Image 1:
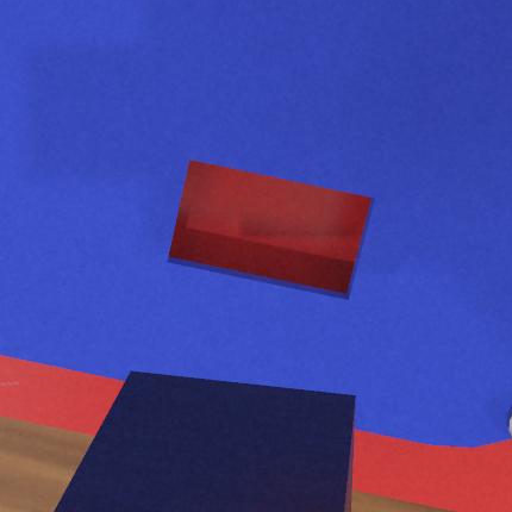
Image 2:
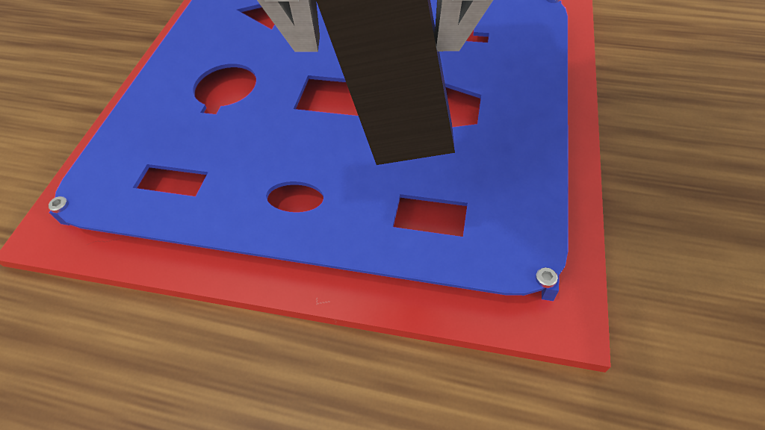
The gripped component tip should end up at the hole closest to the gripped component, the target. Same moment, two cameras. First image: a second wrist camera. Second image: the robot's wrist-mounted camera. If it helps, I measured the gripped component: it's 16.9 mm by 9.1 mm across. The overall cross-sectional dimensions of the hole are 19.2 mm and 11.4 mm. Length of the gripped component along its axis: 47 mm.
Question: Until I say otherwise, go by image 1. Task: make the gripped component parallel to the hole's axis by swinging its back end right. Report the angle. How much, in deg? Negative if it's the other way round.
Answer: 10
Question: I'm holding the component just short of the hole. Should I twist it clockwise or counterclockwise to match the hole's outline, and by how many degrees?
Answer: Clockwise, 11 degrees.
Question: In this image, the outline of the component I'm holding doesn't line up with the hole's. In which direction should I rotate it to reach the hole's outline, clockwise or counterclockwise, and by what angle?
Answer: Clockwise, 11°.
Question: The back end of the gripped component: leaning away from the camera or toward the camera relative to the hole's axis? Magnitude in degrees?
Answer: Toward, 4°
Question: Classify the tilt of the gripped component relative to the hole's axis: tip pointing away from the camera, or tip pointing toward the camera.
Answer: Away
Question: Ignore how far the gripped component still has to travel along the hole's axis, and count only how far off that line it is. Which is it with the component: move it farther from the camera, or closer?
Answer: Move it closer to the camera, 3 mm.
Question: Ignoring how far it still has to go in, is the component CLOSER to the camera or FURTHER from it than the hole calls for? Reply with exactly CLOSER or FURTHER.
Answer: FURTHER
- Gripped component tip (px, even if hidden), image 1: (240, 436)
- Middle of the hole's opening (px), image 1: (269, 230)
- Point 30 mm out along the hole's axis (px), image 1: (294, 371)
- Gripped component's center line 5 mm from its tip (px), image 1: (230, 469)
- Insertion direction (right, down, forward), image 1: [0.05, -0.21, 0.98]
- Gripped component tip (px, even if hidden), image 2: (414, 145)
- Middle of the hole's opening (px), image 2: (430, 214)
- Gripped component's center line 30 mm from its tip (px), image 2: (382, 23)
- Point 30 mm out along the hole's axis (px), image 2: (432, 139)
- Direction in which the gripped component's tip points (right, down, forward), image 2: [0.24, 0.59, 0.77]
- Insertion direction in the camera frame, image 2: [0.06, 0.57, 0.82]
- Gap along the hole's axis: 33 mm
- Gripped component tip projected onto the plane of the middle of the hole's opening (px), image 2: (415, 227)
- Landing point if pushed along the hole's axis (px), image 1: (228, 267)
